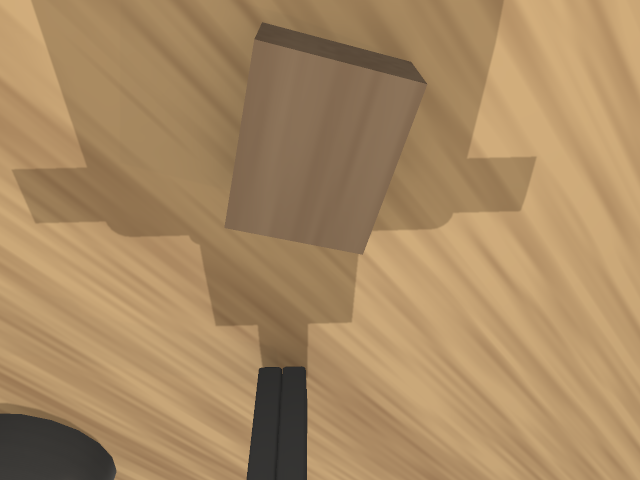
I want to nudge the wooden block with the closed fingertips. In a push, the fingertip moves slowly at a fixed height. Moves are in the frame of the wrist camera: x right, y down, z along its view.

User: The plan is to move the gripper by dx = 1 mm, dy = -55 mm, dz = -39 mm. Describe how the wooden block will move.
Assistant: It slides, and turns clockwise by about 15° (seen from above).

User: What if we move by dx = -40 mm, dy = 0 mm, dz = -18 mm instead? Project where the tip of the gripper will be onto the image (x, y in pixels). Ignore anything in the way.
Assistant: [104, 408]

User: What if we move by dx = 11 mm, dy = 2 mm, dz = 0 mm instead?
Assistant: [324, 392]
